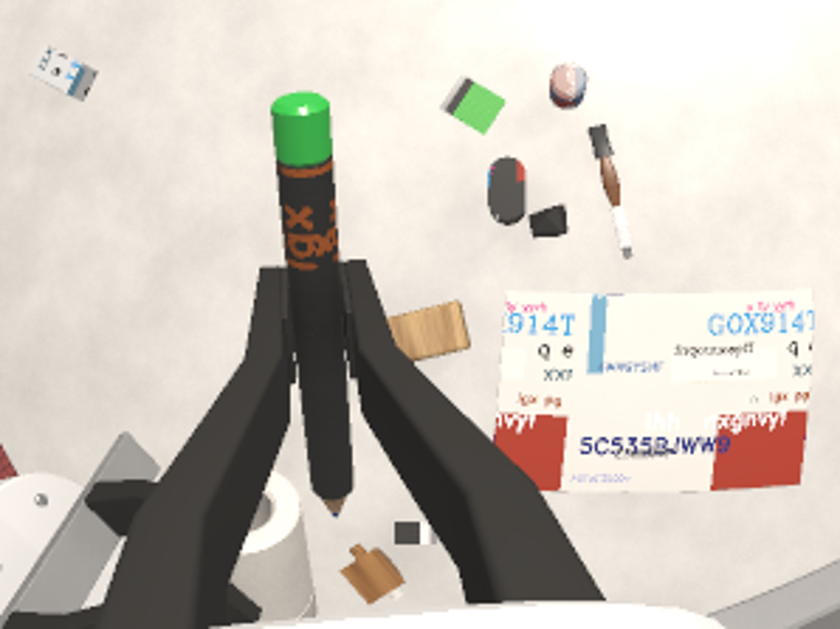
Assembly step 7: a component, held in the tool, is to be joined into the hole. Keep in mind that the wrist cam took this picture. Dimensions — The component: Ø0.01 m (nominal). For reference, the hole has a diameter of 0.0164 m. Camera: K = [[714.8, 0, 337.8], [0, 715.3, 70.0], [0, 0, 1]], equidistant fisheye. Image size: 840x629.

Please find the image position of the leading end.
x=335, y=516
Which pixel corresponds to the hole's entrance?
x=240, y=506
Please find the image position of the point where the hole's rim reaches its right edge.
x=271, y=503
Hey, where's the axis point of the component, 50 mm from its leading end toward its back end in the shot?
x=321, y=366
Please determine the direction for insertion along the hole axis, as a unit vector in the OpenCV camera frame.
[0.05, 0.96, 0.28]
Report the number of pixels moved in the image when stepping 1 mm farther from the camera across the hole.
2.8
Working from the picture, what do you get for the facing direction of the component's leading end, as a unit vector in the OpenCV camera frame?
[0.05, 0.96, 0.28]
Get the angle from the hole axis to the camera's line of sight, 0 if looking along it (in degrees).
40°
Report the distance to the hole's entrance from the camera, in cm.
19.6 cm
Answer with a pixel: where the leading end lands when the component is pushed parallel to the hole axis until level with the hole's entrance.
x=337, y=530
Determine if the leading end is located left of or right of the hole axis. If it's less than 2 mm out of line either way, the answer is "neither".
Right
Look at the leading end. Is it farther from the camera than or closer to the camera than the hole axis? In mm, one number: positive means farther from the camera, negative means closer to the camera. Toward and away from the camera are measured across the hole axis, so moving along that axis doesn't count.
-12.5
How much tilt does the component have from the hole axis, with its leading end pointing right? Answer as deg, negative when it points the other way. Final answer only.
0
